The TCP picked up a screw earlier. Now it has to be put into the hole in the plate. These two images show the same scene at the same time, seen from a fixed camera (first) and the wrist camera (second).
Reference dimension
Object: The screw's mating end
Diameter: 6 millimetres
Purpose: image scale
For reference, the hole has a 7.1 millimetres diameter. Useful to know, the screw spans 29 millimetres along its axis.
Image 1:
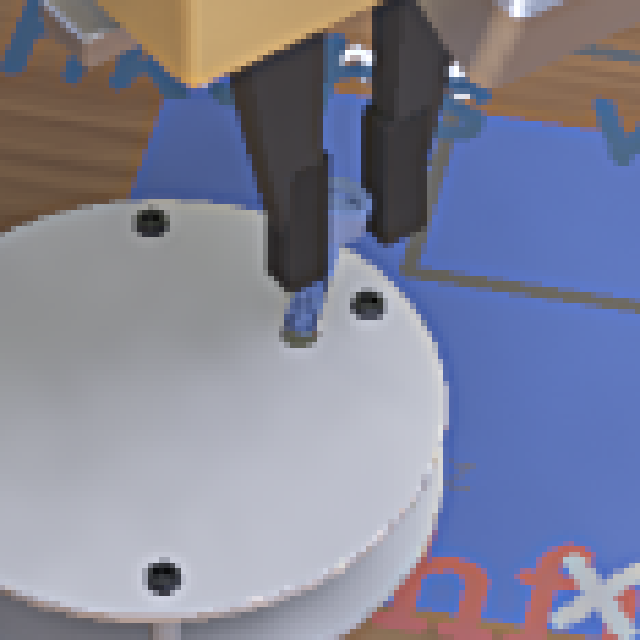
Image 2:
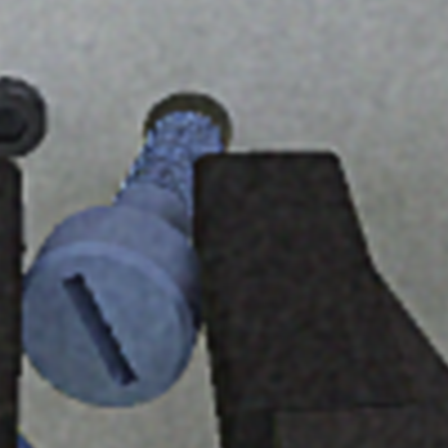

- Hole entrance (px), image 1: (299, 333)
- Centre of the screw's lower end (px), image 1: (300, 323)
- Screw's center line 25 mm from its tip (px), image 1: (335, 213)
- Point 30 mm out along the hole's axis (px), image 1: (298, 206)
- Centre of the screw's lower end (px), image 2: (186, 146)
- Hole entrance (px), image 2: (187, 132)
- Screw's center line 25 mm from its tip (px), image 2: (115, 298)
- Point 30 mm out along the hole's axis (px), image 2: (220, 356)
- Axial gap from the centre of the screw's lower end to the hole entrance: 2.3 mm
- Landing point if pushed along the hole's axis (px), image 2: (184, 132)
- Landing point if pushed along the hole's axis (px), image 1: (300, 333)
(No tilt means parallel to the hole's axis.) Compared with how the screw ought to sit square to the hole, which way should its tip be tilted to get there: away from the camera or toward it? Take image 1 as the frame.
Away from the camera
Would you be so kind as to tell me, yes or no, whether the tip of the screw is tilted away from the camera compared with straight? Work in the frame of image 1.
No
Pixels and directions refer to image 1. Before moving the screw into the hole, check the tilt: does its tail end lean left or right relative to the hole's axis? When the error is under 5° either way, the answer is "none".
Right
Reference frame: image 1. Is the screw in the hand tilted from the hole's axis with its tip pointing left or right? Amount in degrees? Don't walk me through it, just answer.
Left, 14°
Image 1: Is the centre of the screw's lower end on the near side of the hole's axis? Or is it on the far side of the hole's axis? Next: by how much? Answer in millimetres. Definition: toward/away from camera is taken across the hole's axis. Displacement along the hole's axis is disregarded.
Far side, 0.1 mm
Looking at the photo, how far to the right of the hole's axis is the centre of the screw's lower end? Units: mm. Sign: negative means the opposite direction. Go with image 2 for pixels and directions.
-0.2
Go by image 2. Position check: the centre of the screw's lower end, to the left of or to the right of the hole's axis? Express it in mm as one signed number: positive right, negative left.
-0.2
